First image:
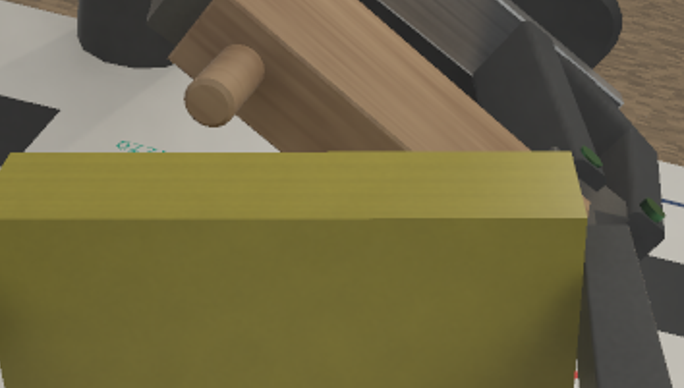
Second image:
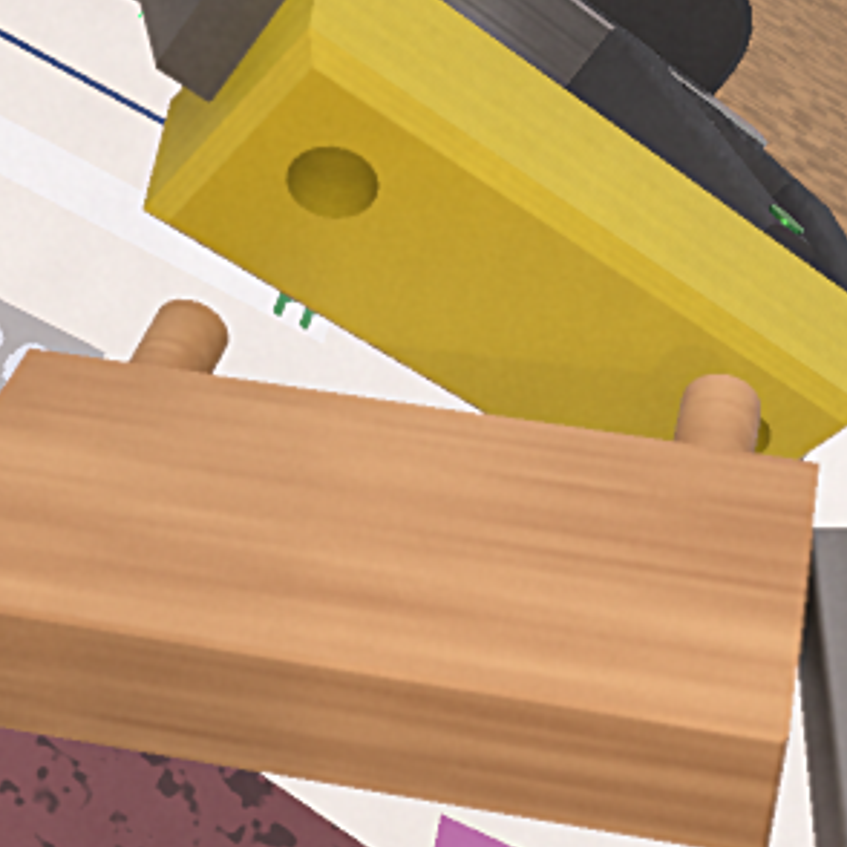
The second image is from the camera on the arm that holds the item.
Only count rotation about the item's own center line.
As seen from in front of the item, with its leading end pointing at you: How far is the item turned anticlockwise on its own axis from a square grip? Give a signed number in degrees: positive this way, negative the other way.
1.5
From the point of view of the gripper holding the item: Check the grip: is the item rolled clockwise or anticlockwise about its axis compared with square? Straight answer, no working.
Clockwise
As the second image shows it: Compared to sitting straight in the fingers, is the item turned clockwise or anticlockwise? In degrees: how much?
Clockwise, 1.5°
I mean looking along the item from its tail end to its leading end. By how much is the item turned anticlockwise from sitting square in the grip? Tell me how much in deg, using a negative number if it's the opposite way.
-1.5
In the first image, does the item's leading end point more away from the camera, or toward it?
Toward
